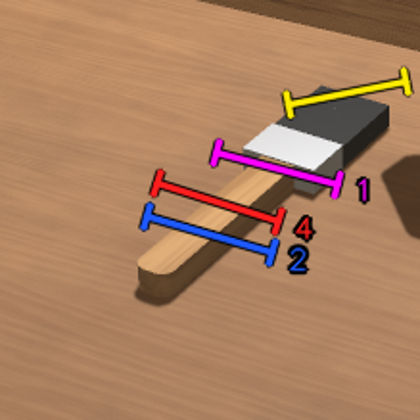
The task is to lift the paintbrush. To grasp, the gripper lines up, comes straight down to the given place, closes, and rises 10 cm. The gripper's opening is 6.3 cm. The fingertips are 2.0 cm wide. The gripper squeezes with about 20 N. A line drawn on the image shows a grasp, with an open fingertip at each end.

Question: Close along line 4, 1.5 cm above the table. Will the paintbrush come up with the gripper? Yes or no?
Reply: No
